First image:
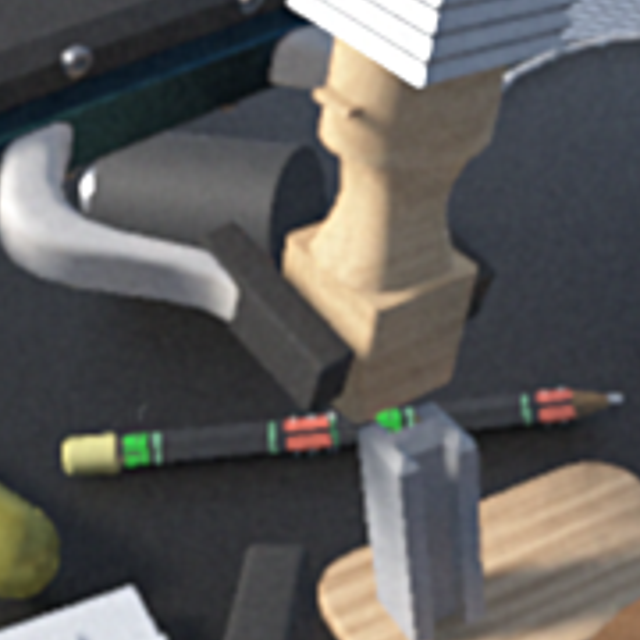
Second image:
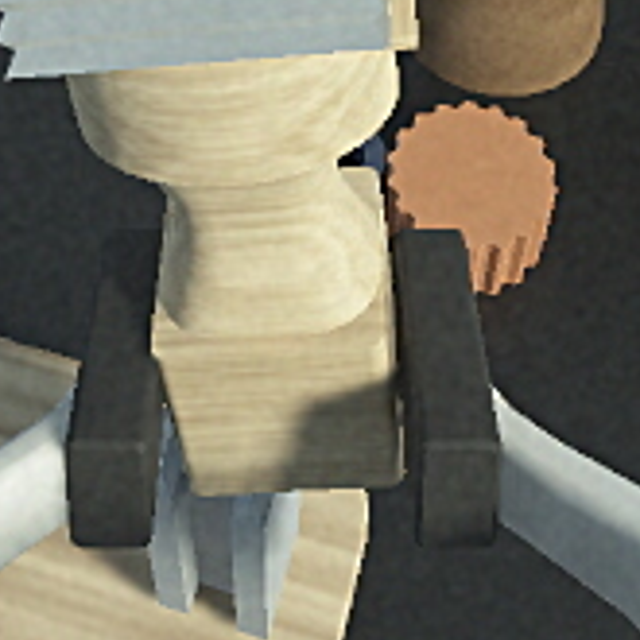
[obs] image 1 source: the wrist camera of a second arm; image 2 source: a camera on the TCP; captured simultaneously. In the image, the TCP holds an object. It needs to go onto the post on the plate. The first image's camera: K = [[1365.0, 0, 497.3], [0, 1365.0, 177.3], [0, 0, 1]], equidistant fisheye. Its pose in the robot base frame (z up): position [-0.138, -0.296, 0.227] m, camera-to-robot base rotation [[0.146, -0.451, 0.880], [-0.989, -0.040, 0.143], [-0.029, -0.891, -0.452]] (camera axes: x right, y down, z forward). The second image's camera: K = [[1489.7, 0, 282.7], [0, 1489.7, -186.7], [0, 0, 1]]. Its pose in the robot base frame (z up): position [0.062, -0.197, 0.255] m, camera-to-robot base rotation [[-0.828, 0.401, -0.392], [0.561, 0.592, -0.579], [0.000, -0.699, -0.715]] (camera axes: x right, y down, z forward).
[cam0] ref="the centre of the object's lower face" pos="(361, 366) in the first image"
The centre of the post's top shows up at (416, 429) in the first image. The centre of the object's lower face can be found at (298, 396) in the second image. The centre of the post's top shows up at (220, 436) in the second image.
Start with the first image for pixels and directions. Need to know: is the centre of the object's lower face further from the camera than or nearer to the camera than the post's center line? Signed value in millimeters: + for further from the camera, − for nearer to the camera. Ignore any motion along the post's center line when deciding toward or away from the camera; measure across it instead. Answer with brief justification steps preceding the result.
The first image: lower end at (361, 366), post at (416, 429)
The second image: lower end at (298, 396), post at (220, 436)
Let g be the gap along the axis, d the offset away from the first image's camera, and s the offset to the right in the first image
s ≈ -7.7 mm
In the first image it looks 10.2 mm out along the axis: 0.8 g + 0.61 d + 0.01 s = 10.2
In the second image it looks 2.8 mm out along the axis: 0.37 g - 0.64 d + 0.68 s = 2.8
Solving: g = 15.6 mm, d = -3.6 mm
=> -3.6
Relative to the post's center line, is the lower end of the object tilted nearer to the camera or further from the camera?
further
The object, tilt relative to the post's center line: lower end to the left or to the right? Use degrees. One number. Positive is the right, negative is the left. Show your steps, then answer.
Lower end at (361, 366)
50 mm back along its center line: (420, 71)
If it were straight, that would be at (333, 58)
The difference has a component of 85.7 px to the right
At about 7.48 px/mm, that's 85.7 / 7.48 = 11.5 mm
Its rear end leans asin(11.5 / 50) = 13° that way, so its lower end points to the left
=> -13
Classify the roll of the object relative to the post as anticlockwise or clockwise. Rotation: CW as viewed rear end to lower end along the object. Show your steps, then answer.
Across its lower end, its midline runs from (318, 330) to (406, 403)
Matched to the post, that would run from (333, 326) to (391, 408)
So it's rolled about 16° anticlockwise
=> anticlockwise
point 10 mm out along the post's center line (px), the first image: (412, 379)
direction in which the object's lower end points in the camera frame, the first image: [-0.21, 0.85, 0.48]
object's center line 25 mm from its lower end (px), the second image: (263, 226)
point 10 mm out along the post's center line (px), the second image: (217, 396)
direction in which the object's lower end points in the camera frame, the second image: [0.13, 0.82, 0.55]
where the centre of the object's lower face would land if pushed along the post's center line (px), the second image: (296, 458)
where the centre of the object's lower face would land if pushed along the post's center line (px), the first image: (369, 447)
